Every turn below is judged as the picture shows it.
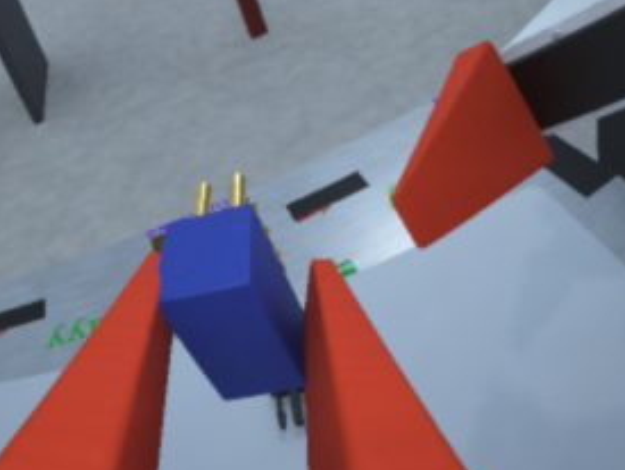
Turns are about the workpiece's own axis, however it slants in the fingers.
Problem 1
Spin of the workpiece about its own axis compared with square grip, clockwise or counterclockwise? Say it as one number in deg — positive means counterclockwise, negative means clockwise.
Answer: +22
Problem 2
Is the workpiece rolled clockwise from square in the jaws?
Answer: no
